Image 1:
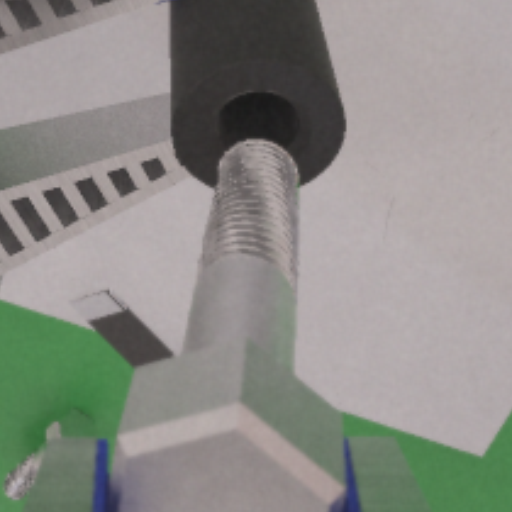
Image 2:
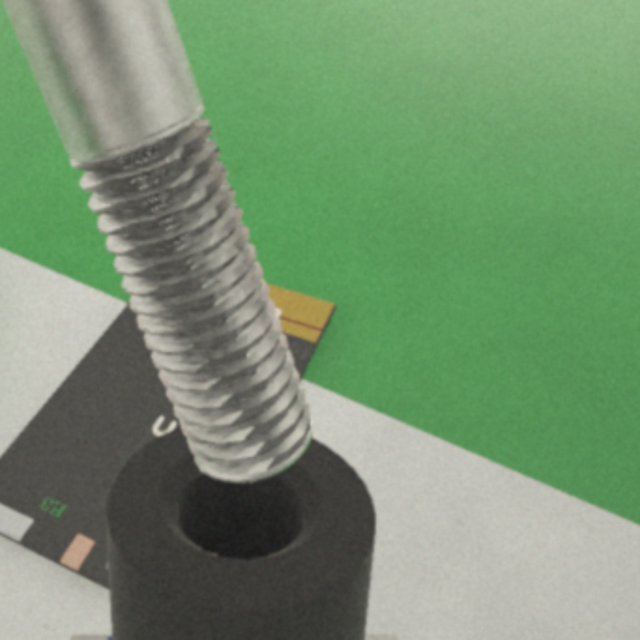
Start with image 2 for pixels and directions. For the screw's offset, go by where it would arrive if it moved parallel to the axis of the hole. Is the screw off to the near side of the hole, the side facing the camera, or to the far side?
near

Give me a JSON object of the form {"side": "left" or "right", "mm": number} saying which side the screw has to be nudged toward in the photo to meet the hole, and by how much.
{"side": "left", "mm": 1.3}

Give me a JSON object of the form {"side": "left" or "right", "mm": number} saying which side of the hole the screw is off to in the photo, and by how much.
{"side": "right", "mm": 1.3}

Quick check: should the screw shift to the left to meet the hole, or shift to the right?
It should shift to the left.

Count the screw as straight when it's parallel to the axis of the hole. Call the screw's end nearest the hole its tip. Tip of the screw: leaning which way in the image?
Right

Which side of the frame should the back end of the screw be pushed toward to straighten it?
Right

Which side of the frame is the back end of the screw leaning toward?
Left

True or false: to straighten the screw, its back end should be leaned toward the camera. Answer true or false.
false

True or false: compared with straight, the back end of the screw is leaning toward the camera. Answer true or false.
true
